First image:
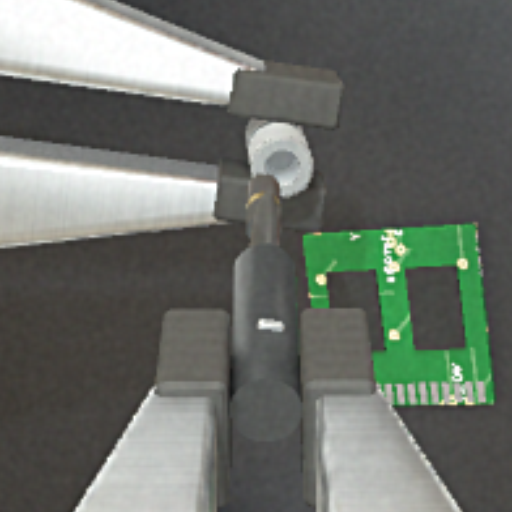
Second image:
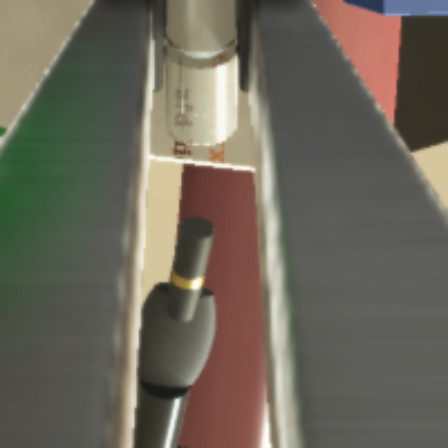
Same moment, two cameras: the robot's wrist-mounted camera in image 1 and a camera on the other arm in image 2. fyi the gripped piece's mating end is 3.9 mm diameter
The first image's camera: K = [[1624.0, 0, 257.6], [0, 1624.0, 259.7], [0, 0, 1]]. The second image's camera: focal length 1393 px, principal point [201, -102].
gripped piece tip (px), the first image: [263, 188]
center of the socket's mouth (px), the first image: [282, 167]
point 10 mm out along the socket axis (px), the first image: [286, 185]
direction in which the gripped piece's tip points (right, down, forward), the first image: [0.00, -0.42, 0.91]
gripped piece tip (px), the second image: [198, 227]
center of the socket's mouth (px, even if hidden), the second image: [201, 126]
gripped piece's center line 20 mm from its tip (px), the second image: [168, 359]
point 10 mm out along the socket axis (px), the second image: [201, 199]
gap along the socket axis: 11.7 mm
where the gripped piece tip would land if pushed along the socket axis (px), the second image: [198, 142]
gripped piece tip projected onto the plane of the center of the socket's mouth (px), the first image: [259, 167]
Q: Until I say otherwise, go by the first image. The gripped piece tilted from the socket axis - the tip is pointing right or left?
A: right
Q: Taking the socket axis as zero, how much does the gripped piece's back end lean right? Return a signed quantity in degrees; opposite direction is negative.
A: -2
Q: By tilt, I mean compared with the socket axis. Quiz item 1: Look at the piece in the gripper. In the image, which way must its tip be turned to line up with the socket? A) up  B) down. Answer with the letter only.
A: B
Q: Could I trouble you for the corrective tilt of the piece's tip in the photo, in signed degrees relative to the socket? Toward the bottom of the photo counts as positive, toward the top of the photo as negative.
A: +10°
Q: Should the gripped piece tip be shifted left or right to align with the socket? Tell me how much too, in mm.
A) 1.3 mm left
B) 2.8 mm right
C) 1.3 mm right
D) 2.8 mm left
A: B
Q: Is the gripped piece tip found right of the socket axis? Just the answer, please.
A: no
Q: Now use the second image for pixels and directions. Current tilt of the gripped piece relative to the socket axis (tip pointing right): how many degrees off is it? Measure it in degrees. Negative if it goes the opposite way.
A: 10
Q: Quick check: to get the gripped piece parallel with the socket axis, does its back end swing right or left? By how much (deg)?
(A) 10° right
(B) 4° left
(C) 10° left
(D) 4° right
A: A
